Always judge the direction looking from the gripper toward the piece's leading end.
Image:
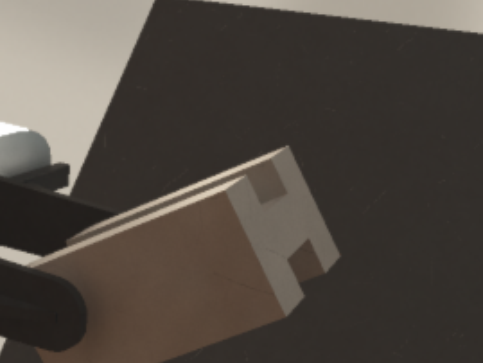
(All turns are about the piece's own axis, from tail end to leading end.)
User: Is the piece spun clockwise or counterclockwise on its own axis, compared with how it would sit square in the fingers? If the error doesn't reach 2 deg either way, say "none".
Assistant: Clockwise
